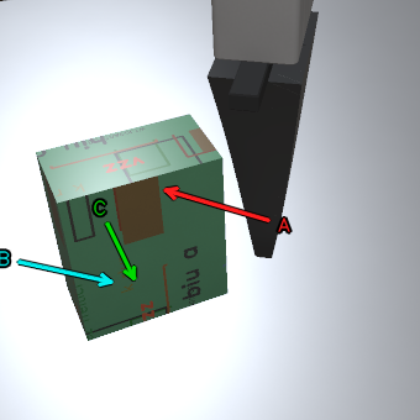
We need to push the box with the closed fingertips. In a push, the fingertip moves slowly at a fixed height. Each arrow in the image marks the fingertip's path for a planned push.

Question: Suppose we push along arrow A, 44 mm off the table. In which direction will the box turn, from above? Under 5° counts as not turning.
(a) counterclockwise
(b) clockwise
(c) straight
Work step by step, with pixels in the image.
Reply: The push goes from [268, 220] to [166, 190].
In the image, it goes mostly left.
The center of mass is at [138, 227]. Projected to the push's height, it's at [136, 212].
The push's line passes above the center of mass.
Pushing left, above the center of mass, turns it counterclockwise.
Answer: a
